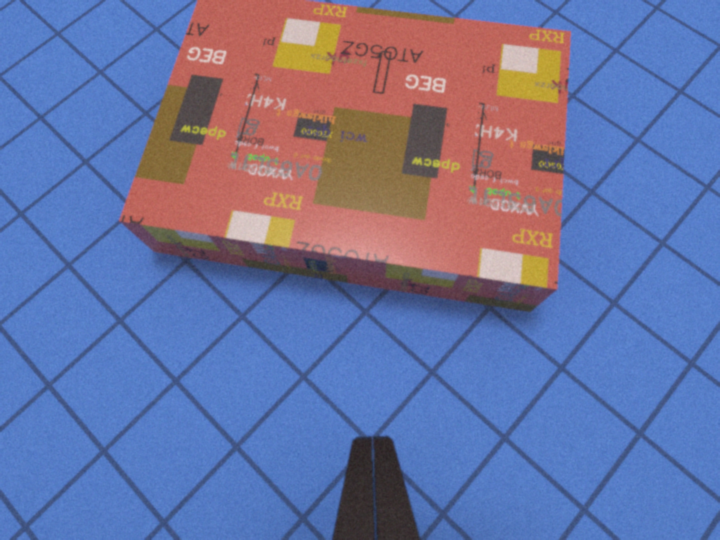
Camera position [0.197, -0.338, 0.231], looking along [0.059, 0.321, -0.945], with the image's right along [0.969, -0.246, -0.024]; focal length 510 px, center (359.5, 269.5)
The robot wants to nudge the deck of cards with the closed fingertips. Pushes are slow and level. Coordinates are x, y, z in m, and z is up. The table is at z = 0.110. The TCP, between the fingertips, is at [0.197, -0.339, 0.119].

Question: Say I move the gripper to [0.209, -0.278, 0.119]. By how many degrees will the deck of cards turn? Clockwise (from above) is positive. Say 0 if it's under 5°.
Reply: 0

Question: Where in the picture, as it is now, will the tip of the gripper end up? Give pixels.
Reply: [358, 183]

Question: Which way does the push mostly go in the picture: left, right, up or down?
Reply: up

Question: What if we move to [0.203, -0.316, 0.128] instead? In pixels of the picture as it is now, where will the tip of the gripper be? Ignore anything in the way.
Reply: [375, 325]
